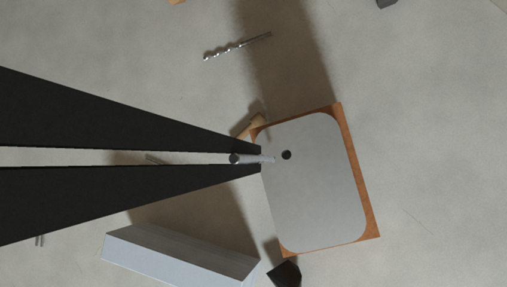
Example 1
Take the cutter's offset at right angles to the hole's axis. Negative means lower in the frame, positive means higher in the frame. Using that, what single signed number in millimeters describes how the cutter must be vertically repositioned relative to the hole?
+2 mm
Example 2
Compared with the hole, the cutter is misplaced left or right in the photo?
Left
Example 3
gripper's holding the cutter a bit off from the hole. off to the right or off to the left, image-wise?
to the left
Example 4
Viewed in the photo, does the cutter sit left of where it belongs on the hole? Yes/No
Yes
